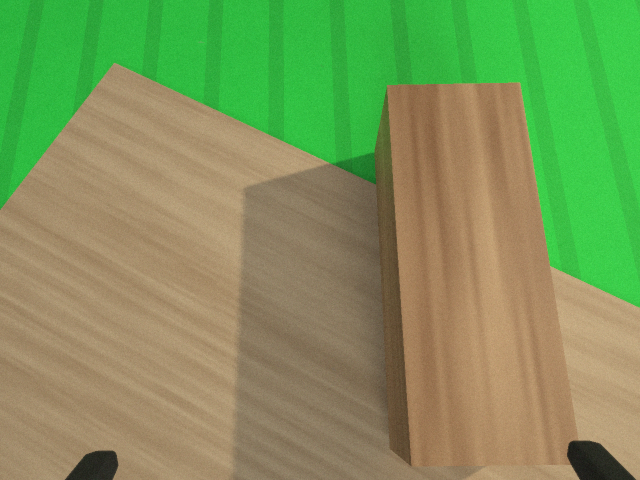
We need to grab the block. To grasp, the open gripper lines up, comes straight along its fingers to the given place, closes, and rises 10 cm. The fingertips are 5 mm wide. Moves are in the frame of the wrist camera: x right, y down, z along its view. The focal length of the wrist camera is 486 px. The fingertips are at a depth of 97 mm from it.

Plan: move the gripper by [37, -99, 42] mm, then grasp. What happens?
The fingers miss it, and close on air.
